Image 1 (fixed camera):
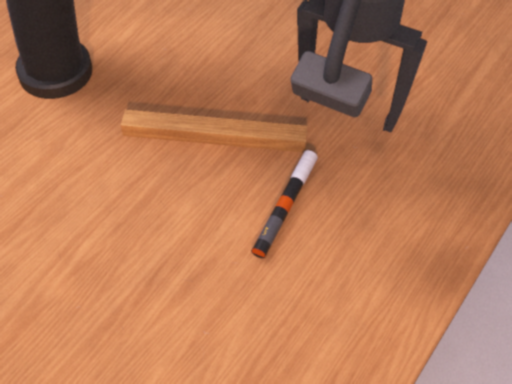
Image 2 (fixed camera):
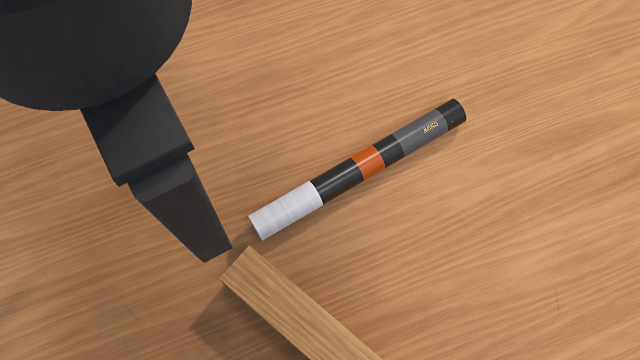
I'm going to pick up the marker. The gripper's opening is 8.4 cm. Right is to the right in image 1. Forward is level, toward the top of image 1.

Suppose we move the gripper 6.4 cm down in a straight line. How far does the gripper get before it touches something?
About 5.4 cm
